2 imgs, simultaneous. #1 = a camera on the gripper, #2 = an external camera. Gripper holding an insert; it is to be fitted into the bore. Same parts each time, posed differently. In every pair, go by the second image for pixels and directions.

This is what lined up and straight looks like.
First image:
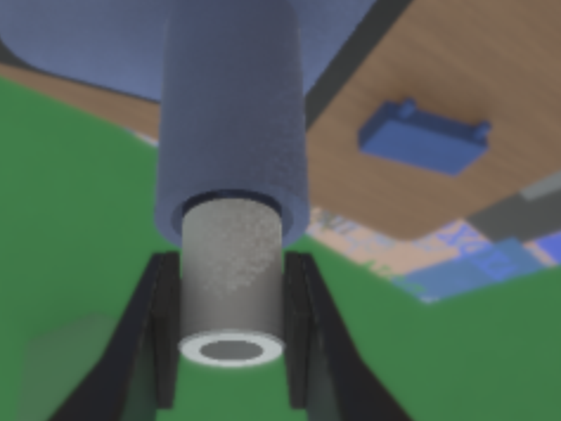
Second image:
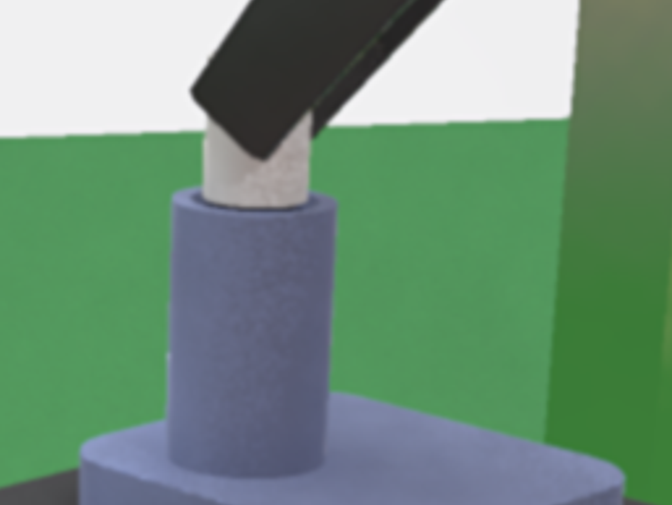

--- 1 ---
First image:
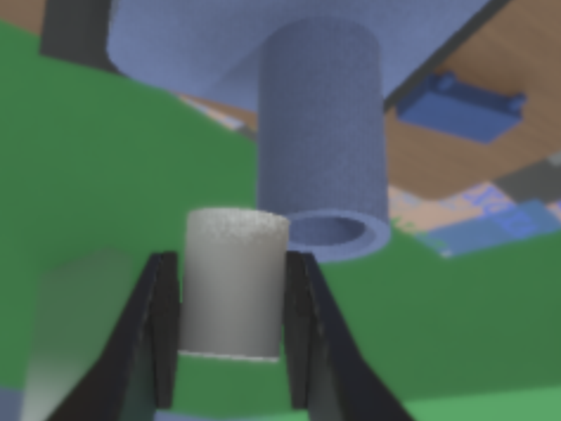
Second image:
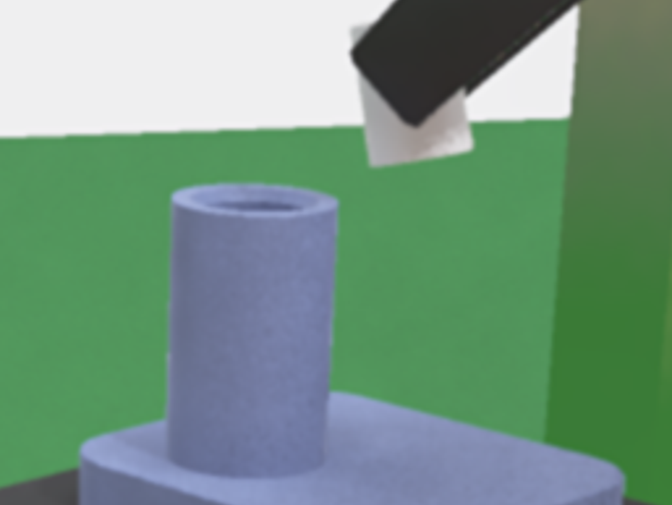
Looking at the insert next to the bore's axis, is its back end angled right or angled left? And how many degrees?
12° left
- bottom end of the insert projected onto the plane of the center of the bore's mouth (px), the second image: (419, 196)

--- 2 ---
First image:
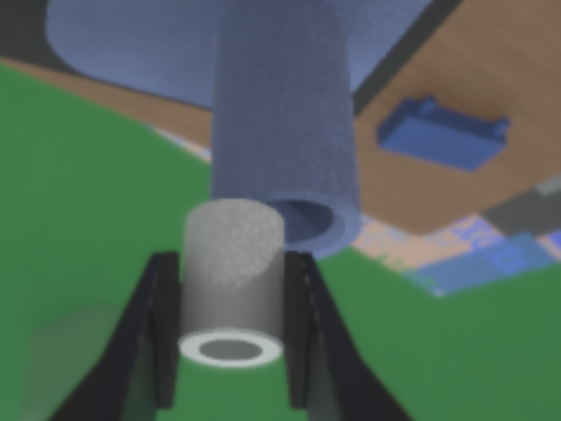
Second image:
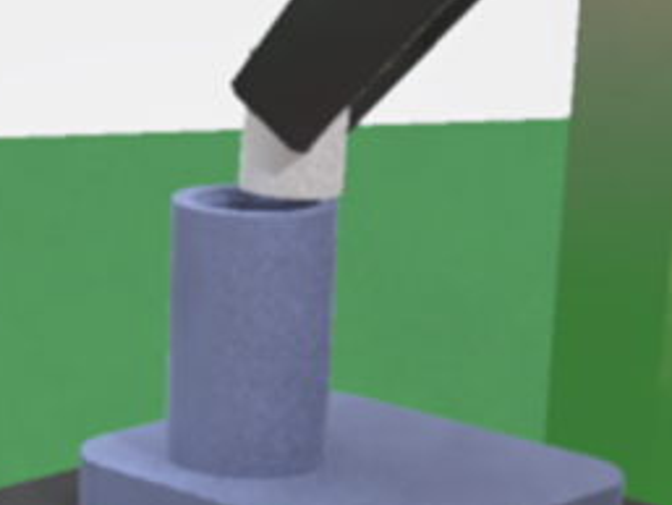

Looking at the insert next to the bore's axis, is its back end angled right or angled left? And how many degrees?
2° right
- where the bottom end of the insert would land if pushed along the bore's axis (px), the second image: (289, 192)

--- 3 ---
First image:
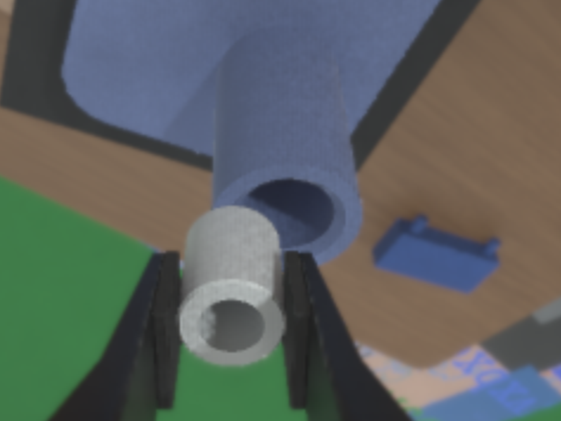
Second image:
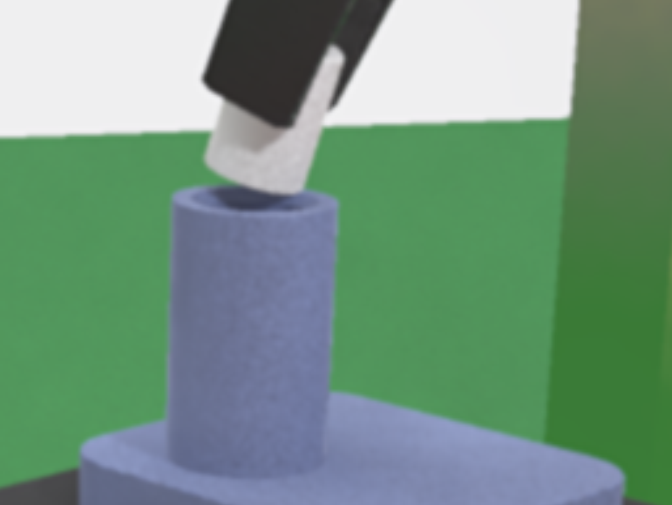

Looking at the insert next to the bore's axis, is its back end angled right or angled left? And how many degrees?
15° right
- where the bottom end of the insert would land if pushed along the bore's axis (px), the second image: (253, 188)

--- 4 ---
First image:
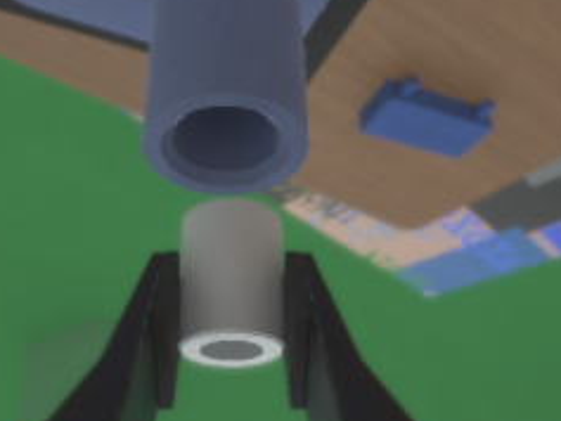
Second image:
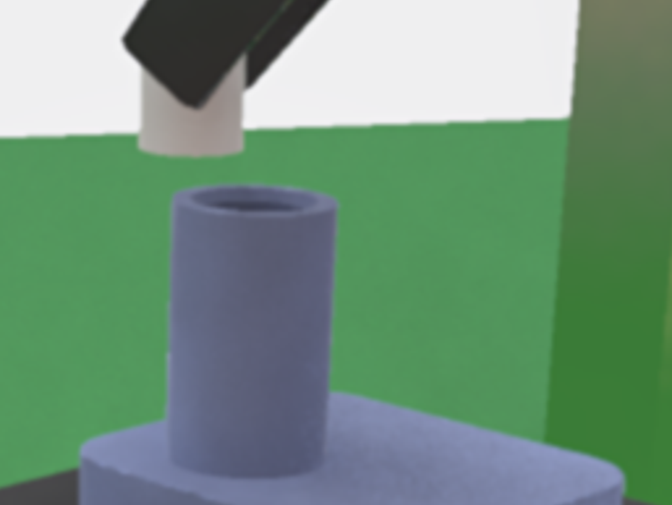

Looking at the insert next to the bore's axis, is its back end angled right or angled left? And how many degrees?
1° left
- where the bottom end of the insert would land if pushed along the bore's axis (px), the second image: (189, 194)
